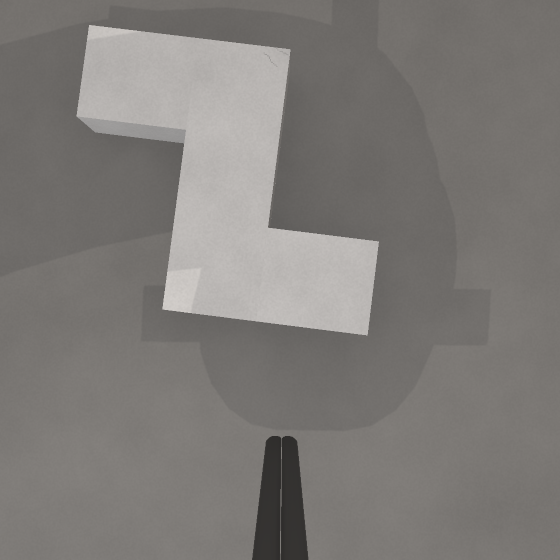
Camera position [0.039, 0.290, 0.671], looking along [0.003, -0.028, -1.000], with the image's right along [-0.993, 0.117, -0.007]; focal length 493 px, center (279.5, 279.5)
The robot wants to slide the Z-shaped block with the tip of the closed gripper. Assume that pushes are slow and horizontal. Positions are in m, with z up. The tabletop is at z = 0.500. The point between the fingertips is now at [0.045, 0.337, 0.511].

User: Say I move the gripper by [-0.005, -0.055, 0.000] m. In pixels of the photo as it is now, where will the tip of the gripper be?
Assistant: [278, 267]

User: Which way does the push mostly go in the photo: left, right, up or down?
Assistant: up

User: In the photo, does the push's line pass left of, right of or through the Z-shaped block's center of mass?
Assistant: Right of it

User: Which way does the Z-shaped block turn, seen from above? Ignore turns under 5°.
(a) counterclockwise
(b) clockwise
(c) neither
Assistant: a

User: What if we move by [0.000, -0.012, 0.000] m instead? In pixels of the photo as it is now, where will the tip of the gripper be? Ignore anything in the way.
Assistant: [277, 401]

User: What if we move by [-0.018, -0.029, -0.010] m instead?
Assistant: [322, 341]

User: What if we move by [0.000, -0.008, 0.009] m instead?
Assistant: [278, 421]
